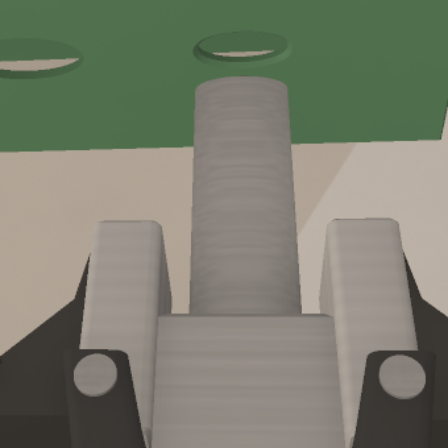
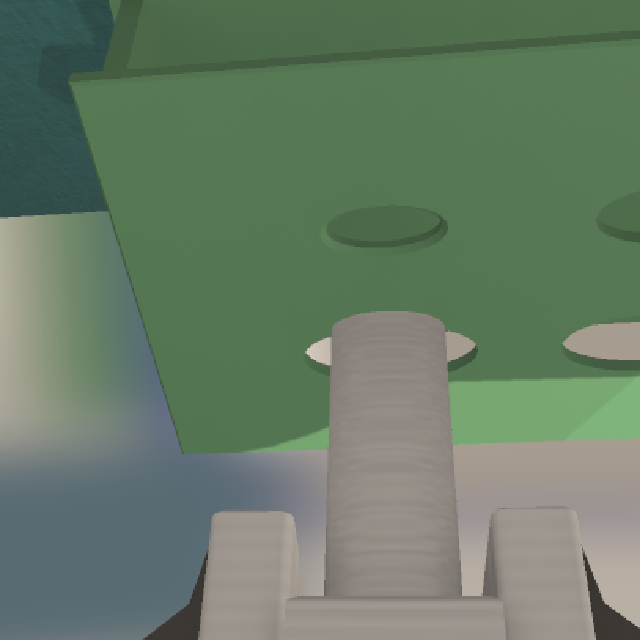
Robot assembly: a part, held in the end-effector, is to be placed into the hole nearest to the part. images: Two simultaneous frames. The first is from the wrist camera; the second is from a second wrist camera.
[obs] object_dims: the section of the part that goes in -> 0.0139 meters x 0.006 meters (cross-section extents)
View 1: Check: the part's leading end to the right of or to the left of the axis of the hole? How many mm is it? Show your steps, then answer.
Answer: Tip at [241, 88], hole at [242, 50]
Gap along the axis ≈ 12.7 mm
Pushed straight in, it lands at [240, 31]
Its miss has a component of 1.7 px to the left
Scale that way ≈ 6.19 px/mm
Offset = 1.7 / 6.19 = 0.3 mm
Answer: 0.3 mm left
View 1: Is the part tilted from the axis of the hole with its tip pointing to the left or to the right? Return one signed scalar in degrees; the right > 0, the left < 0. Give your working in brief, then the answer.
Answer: Tip at [241, 88]
50 mm back along its center line: [246, 403]
If it were straight, that would be at [243, 401]
The difference has a component of 3.2 px to the right
At about 8.73 px/mm, that's 3.2 / 8.73 = 0.4 mm
Its tail end leans asin(0.4 / 50) = 0° that way
Answer: 0
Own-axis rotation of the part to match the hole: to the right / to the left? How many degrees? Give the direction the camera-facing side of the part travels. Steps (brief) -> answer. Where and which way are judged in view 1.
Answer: Across its tip, its midline runs from [196, 89] to [286, 87]
Matched to the hole, that would run from [196, 90] to [286, 86]
So it's rolled about 1° to the right
Answer: 1 deg left
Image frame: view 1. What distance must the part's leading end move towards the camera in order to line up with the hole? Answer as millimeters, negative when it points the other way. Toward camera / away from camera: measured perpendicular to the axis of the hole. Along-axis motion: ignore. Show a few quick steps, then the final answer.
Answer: View 1: tip at [241, 88], hole at [242, 50]
View 2: tip at [387, 326], hole at [383, 231]
Let g be the gap along the axis, d the offset away from view 1's camera, and s the offset to the right in view 1
s ≈ -0.3 mm
In view 1 it looks 5.7 mm out along the axis: 0.69 g + 0.72 d = 5.7
In view 2 it looks 11.6 mm out along the axis: 0.66 g - 0.76 d - 0.01 s = 11.6
Solving: g = 12.7 mm, d = -4.2 mm
Answer: -4.2
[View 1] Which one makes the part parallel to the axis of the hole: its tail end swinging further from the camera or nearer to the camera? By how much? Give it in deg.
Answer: 1 deg nearer
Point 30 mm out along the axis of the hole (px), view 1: [243, 196]
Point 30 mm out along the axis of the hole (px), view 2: [388, 412]
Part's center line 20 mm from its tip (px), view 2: [390, 454]
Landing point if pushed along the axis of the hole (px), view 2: [385, 256]
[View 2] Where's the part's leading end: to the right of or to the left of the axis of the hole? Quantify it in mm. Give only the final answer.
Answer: 0.2 mm right
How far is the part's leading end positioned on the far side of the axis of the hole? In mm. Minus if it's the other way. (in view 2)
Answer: 4.2
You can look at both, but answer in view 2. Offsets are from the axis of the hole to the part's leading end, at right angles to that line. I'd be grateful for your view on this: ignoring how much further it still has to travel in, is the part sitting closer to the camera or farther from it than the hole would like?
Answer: farther
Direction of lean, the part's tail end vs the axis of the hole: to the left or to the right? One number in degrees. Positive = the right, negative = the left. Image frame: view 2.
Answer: 0
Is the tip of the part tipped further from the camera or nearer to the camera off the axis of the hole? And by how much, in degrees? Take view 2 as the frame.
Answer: 1 deg further
